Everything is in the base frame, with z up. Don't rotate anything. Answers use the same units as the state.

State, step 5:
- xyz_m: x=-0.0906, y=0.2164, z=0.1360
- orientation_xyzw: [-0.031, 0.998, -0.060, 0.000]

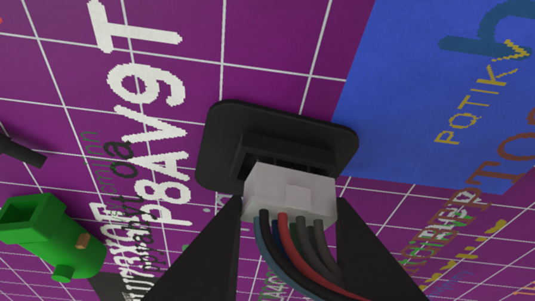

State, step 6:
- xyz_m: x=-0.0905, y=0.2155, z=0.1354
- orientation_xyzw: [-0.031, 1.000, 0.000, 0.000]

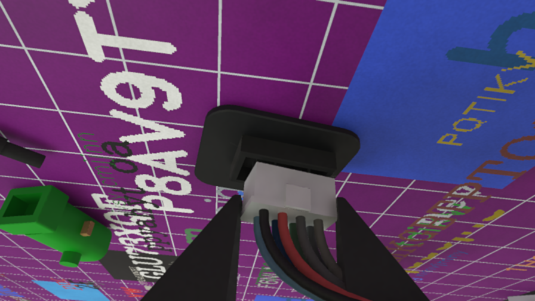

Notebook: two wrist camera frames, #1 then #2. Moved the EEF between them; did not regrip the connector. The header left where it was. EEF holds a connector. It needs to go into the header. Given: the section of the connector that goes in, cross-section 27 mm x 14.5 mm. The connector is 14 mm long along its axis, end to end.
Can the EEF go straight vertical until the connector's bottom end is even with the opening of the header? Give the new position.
x=-0.0905, y=0.2155, z=0.1345
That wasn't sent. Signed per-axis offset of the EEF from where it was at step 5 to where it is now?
x=0.0001, y=-0.0009, z=-0.0006
